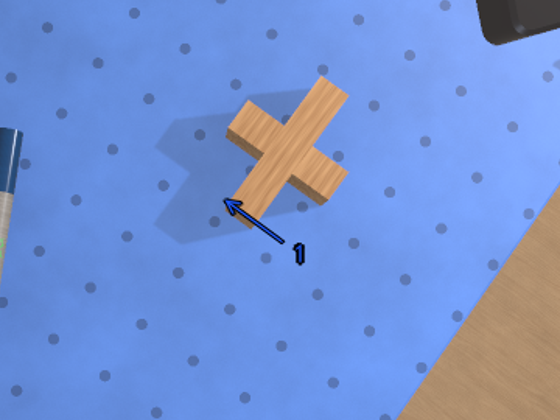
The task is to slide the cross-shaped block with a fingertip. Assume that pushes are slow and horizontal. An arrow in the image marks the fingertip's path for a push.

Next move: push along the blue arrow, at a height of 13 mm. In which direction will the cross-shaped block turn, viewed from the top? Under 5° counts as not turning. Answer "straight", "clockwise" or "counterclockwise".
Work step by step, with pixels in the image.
The push goes from [282, 241] to [226, 201].
In the image, it goes mostly left.
The center of mass is at [285, 154].
The push's line passes below the center of mass.
Pushing left, below the center of mass, turns it clockwise.
Answer: clockwise
